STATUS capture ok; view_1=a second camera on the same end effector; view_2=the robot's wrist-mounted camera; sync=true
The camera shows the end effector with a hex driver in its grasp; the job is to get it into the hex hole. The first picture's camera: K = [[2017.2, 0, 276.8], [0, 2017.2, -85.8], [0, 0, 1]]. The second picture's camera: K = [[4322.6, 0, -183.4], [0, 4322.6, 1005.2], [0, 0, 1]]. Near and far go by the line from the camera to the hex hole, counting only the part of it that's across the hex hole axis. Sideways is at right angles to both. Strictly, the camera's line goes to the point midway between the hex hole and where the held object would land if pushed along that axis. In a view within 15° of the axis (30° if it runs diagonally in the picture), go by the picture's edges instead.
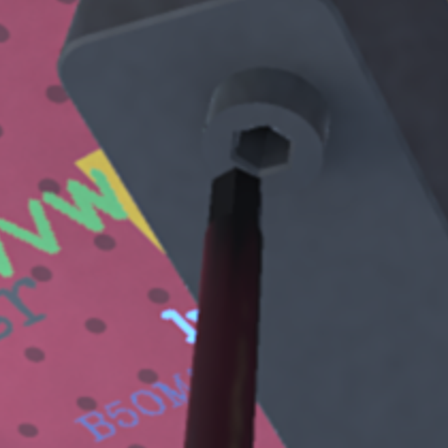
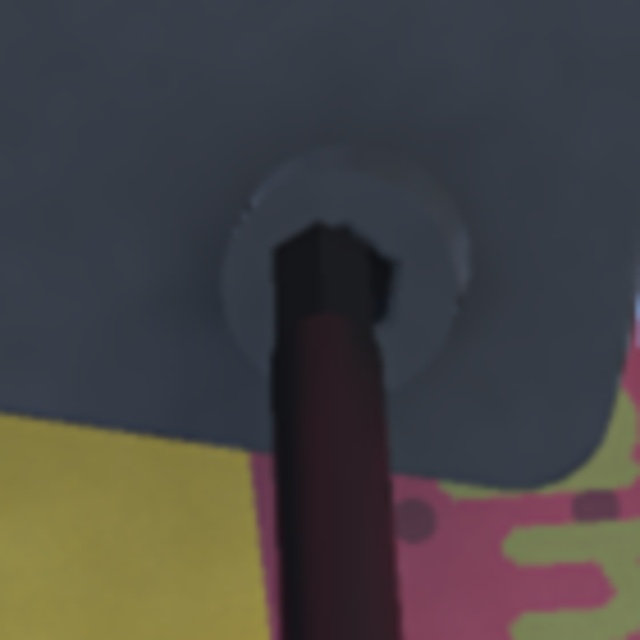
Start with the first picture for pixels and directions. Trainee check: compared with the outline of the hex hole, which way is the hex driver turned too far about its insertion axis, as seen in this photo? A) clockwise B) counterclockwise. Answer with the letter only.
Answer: B
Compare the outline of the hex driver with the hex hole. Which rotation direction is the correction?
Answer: Clockwise
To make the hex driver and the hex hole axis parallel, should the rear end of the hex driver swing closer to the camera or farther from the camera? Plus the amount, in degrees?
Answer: Farther, 15°
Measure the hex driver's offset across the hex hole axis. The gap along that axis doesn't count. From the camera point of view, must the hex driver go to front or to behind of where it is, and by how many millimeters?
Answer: To front, 1.9 mm
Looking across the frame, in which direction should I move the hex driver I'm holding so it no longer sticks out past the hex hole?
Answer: To the right.
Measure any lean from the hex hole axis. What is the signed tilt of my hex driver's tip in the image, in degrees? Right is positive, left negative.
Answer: -4°
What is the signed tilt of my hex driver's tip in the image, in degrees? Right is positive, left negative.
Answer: -4°
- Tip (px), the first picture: (237, 190)
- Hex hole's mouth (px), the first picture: (262, 150)
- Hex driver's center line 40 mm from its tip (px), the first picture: (220, 422)
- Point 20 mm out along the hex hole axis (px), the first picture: (233, 292)
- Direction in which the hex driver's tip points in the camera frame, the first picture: [0.02, -0.35, 0.94]
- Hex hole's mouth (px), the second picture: (338, 287)
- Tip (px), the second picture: (320, 265)
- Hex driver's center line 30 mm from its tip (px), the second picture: (337, 583)
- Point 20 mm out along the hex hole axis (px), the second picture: (284, 403)
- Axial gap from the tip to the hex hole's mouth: 4.5 mm
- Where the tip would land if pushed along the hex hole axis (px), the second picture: (332, 242)
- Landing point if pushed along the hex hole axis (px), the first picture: (243, 160)
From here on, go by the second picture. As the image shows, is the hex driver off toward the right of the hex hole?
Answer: No
